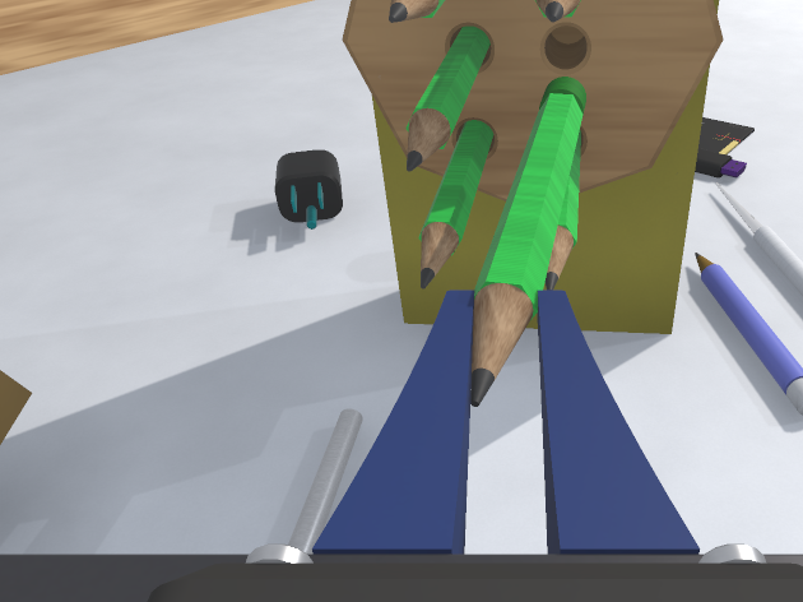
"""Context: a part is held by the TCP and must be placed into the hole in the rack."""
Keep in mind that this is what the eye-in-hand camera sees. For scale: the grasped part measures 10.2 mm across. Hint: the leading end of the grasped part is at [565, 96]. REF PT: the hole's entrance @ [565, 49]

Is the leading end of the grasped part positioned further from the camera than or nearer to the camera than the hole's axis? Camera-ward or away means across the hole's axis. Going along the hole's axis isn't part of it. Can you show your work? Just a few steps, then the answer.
Leading end at [565, 96], hole at [565, 49]
Gap along the axis ≈ 29.3 mm
Pushed straight in, it lands at [569, 59]
Its miss has a component of 10.3 px further from the camera
Scale that way ≈ 3.79 px/mm
Offset = 10.3 / 3.79 = 2.7 mm
So: further
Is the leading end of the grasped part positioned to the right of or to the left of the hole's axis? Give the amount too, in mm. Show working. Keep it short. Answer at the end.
Leading end at [565, 96], hole at [565, 49]
Gap along the axis ≈ 29.3 mm
Pushed straight in, it lands at [569, 59]
Its miss has a component of 4.7 px to the right
Scale that way ≈ 3.68 px/mm
Offset = 4.7 / 3.68 = 1.3 mm
So: 1.3 mm right
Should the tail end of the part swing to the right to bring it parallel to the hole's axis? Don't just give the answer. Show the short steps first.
Leading end at [565, 96]
50 mm back along its center line: [536, 195]
If it were straight, that would be at [556, 189]
The difference has a component of 19.2 px to the left
At about 5.47 px/mm, that's 19.2 / 5.47 = 3.5 mm
Its tail end leans asin(3.5 / 50) = 4° that way, so its leading end points to the right
So: yes
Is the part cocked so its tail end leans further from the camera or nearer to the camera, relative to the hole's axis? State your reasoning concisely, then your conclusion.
If it were straight, the part would be seen about 19° from end-on
It's seen about 21° from end-on
Its tail end leans 21 - 19 = 2° further from the camera, so its leading end points nearer to the camera
So: further
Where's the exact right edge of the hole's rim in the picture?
[586, 51]
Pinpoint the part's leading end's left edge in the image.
[548, 94]
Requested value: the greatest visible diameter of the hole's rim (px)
44
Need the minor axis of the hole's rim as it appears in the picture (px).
42
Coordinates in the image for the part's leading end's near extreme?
[567, 79]
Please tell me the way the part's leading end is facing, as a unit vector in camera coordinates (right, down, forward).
[0.17, -0.61, 0.78]
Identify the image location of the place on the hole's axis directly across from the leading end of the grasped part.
[561, 84]
